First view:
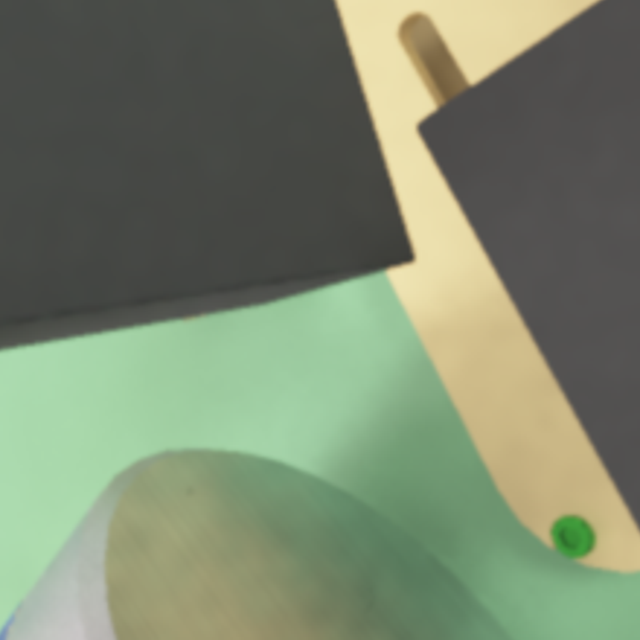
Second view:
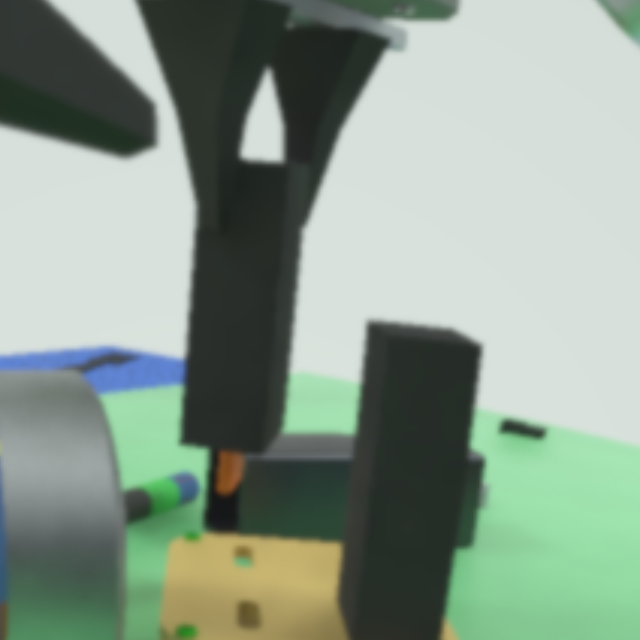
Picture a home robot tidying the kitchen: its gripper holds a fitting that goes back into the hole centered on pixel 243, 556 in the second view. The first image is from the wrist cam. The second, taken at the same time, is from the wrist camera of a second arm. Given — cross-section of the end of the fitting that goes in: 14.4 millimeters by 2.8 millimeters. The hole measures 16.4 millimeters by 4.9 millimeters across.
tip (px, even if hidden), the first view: (351, 148)
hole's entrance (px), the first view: (438, 70)
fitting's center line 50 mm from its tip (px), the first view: (19, 150)
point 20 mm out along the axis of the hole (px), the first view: (348, 52)
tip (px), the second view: (229, 483)
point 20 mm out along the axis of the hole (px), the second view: (250, 474)
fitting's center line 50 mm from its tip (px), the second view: (248, 262)
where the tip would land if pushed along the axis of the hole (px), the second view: (223, 566)
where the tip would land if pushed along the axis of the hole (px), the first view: (440, 157)
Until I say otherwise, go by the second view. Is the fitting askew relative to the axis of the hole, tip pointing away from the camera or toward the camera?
away
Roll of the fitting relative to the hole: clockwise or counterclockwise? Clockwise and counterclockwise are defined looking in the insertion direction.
clockwise
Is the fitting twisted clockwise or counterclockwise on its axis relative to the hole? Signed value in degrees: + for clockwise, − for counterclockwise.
13
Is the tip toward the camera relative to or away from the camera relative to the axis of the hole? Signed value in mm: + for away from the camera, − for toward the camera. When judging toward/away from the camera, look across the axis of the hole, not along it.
-9.2
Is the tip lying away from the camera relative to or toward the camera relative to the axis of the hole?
toward
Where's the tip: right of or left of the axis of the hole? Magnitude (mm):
left, 4.6 mm
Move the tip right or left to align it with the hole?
right
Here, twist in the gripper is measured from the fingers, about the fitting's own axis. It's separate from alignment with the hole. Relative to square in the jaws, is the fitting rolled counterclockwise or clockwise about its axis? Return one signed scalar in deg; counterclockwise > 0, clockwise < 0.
19
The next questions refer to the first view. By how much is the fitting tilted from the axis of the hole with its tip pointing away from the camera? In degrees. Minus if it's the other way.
2
